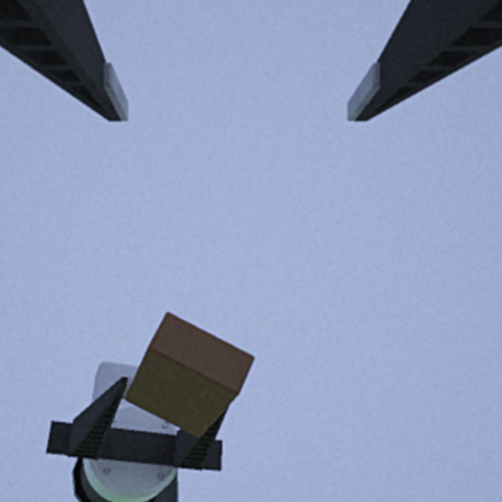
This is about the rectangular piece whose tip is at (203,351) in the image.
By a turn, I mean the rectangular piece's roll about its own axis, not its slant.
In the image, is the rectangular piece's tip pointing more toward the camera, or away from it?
Toward
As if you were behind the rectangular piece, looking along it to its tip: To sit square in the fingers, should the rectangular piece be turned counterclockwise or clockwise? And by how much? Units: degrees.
Clockwise, 21°
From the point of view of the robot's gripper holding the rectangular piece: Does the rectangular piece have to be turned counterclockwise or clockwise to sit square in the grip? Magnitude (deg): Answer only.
Clockwise, 21°
